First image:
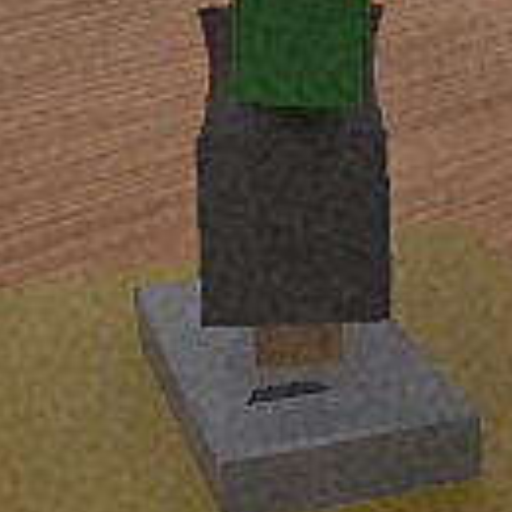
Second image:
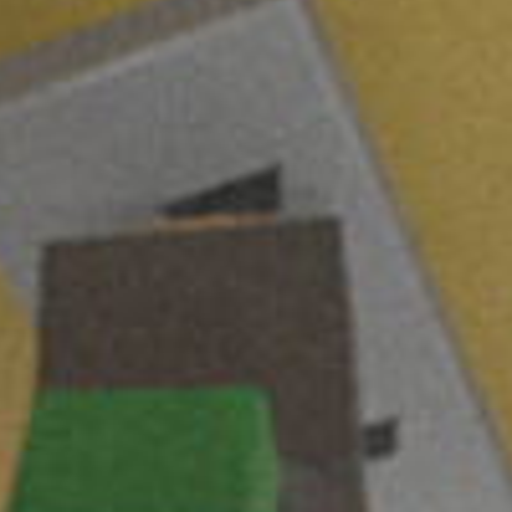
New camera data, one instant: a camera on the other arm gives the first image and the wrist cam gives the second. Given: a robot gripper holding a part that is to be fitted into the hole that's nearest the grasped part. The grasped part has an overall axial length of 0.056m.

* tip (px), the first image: (300, 363)
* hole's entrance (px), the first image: (286, 391)
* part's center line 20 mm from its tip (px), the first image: (294, 199)
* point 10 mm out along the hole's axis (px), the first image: (280, 315)
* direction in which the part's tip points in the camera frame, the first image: [0.02, 0.99, 0.10]
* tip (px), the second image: (204, 235)
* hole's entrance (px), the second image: (227, 205)
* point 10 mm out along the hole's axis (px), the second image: (227, 273)
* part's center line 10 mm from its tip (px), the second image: (205, 331)
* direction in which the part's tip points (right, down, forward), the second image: [-0.09, -0.85, 0.52]
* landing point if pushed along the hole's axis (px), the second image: (204, 213)
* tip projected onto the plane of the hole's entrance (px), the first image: (302, 388)

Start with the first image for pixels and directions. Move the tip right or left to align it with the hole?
left

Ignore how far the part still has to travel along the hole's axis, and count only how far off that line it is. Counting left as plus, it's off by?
-2 mm

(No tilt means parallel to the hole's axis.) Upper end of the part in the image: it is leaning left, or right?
right

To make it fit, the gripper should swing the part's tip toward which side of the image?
Right

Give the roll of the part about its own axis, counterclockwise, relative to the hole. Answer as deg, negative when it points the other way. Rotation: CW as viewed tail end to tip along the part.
-16

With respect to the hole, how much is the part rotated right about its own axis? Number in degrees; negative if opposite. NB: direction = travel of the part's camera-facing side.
-16

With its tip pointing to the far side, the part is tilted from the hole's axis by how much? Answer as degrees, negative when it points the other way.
-15

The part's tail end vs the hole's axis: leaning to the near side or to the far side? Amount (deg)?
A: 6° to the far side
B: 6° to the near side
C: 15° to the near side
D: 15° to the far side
D

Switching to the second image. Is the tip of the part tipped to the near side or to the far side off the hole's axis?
near side

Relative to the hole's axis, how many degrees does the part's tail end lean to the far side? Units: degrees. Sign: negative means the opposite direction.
15
